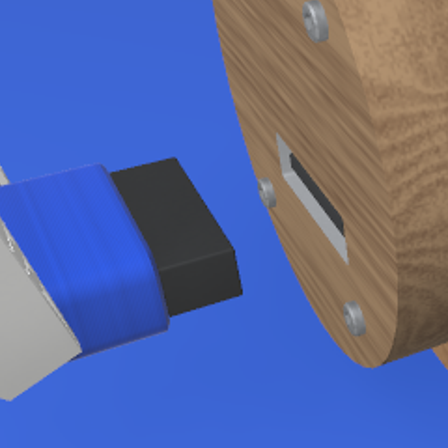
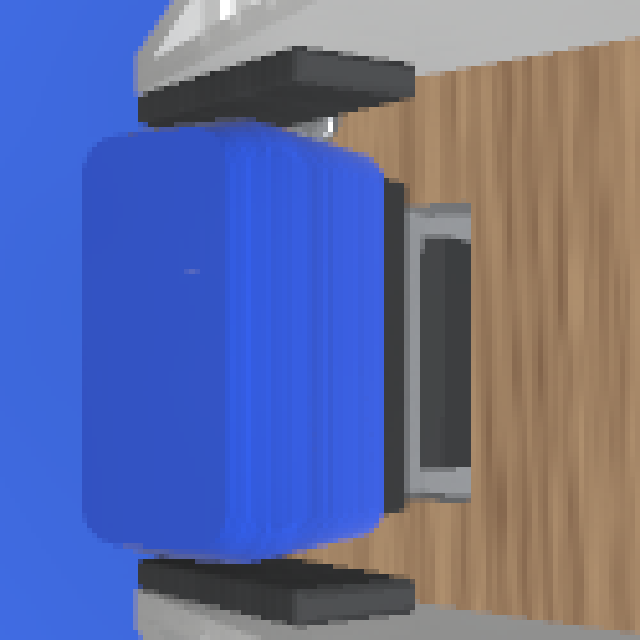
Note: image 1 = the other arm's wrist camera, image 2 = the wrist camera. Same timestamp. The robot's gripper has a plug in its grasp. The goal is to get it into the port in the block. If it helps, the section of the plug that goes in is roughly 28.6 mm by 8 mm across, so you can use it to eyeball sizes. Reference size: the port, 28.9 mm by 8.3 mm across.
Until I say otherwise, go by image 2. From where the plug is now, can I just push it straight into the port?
Yes. It's lined up and straight, so push it straight in.
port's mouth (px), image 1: [310, 195]
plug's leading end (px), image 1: [208, 222]
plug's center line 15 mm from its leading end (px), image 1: [97, 252]
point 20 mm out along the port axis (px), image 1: [172, 232]
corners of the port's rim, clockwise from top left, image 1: [275, 130], [342, 218], [348, 266], [282, 176]
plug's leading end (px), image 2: [365, 347]
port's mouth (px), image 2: [429, 352]
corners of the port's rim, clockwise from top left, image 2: [389, 207], [472, 201], [470, 503], [388, 498]
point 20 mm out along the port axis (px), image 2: [341, 346]
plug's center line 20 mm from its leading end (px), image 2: [256, 343]
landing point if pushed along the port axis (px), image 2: [429, 351]
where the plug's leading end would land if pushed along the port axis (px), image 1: [310, 195]
